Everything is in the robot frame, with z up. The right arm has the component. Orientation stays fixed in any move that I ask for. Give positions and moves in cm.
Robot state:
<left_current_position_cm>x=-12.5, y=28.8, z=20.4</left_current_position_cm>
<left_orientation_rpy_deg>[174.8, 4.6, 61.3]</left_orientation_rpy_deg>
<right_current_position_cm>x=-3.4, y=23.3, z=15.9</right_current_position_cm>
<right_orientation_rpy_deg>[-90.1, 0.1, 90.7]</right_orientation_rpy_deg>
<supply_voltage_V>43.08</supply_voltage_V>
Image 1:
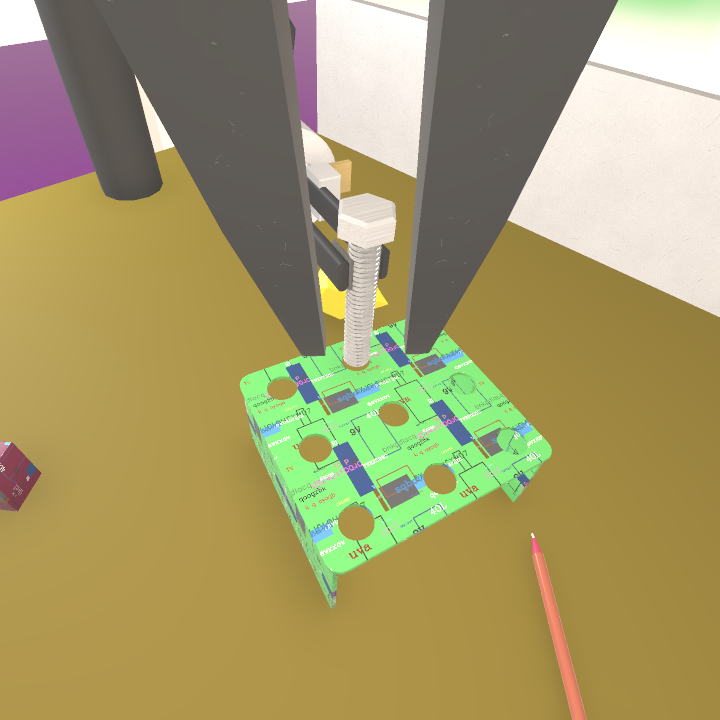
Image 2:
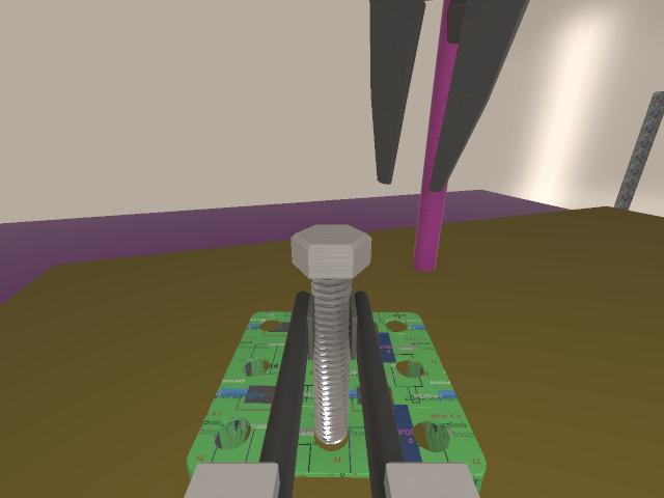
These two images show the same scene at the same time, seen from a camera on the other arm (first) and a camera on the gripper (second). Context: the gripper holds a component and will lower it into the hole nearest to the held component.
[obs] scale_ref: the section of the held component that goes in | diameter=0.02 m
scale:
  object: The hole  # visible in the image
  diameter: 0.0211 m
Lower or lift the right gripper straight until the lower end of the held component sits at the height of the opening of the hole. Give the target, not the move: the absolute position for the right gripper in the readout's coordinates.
x=-3.4, y=23.3, z=15.6
